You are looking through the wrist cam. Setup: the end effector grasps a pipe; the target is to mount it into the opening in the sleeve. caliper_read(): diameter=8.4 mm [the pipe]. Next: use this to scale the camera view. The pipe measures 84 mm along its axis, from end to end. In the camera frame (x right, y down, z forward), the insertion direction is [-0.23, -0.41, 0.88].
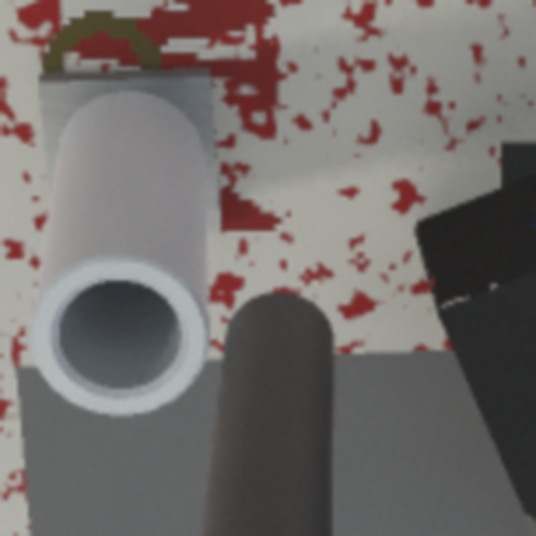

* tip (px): (280, 341)
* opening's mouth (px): (120, 337)
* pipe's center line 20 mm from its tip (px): (272, 451)
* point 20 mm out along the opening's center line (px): (113, 439)
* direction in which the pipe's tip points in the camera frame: [-0.17, -0.41, 0.89]
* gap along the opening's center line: 12 mm
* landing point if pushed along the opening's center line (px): (274, 288)

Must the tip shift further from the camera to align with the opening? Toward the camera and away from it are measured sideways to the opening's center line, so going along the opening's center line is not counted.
yes

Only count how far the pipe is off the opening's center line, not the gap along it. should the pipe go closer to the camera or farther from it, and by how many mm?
farther from the camera, 4 mm

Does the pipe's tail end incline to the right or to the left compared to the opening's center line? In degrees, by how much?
left, 4 degrees

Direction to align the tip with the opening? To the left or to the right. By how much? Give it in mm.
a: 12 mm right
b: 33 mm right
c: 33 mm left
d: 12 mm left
d
